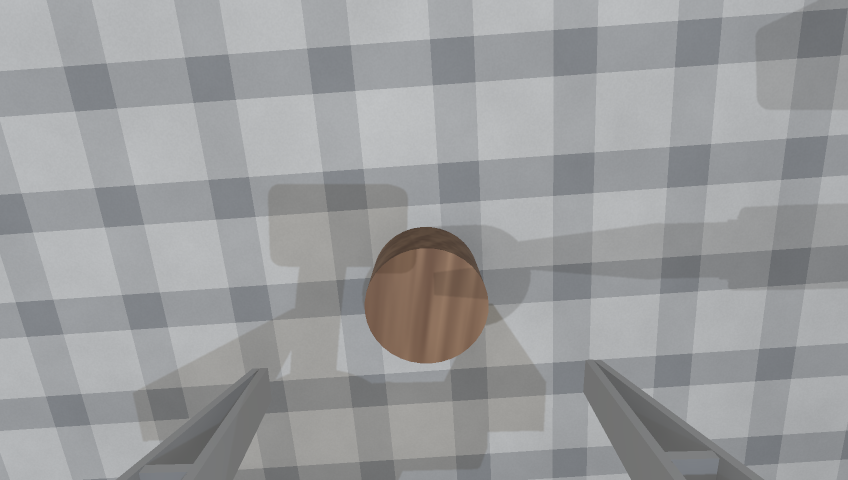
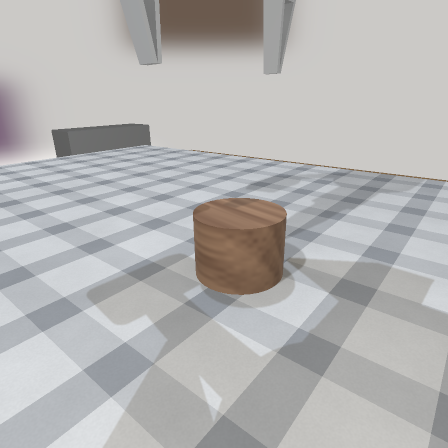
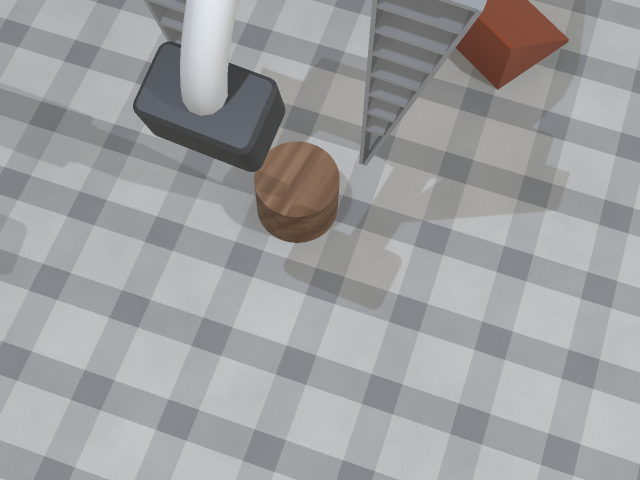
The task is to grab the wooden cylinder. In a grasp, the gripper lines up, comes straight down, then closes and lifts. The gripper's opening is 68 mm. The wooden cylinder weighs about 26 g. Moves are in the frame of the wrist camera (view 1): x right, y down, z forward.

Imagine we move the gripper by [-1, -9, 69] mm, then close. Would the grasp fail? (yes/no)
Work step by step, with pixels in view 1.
Open fingertips: [329, 299] and [515, 294]
Their height above the table: 20 mm
Way in: clear.
The fingers overlap it by 10 mm from their tips.
Width at the pads: 42 mm
Once gripped, the pads press on it head-on.
Weight: about 26 g
Center of mass: [426, 291], 0 mm horizontally from the middle of where it's gripped
The pads can hold that.
Answer: no
